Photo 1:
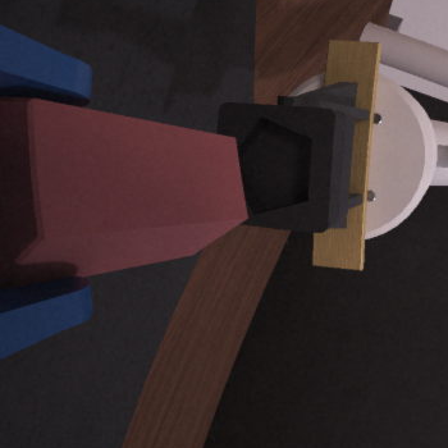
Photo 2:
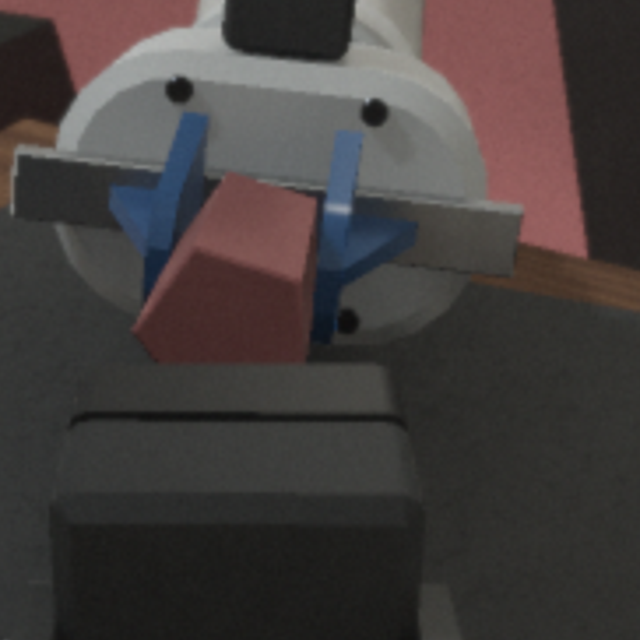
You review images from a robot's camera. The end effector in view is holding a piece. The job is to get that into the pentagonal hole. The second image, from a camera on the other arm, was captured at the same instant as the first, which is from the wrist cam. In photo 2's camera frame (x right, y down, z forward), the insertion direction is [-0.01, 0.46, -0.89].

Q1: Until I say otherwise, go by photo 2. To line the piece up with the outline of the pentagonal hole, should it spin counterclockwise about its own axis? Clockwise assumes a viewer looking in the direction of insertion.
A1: No
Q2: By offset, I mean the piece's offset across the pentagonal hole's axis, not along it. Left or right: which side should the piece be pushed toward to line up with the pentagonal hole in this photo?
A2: right
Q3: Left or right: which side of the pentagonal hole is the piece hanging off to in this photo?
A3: left
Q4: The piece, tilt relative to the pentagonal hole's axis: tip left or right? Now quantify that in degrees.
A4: Left, 5°
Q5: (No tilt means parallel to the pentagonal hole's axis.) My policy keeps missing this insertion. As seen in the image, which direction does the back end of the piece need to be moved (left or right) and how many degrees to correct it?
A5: Left, 5 degrees
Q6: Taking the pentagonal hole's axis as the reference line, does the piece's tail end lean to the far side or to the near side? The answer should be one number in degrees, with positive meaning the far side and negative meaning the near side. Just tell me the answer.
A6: 6
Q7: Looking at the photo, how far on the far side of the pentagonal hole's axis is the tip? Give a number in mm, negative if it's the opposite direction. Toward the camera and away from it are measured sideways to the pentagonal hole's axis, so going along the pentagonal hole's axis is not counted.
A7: -1.0
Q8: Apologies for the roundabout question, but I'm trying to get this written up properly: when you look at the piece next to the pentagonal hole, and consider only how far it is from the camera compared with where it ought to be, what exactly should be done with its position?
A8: Move it farther from the camera
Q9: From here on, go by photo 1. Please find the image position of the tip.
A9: (198, 188)
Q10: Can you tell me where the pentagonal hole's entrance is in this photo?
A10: (270, 166)
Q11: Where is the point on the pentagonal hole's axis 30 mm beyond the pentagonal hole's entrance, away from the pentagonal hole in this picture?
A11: (220, 174)
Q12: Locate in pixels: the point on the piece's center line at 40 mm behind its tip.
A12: (28, 187)
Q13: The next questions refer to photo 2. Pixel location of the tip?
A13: (224, 334)
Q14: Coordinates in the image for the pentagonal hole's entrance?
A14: (237, 508)
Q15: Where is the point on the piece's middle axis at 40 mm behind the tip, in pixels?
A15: (250, 254)
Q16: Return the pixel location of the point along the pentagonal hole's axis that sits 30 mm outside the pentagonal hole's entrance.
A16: (238, 380)
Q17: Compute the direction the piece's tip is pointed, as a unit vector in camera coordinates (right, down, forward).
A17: [-0.10, 0.36, -0.93]
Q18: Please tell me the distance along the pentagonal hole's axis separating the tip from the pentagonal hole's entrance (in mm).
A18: 41.2 mm
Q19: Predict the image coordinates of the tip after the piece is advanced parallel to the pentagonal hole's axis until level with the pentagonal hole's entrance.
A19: (220, 499)
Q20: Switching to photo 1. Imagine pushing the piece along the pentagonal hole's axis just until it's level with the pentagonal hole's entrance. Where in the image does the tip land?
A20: (273, 173)
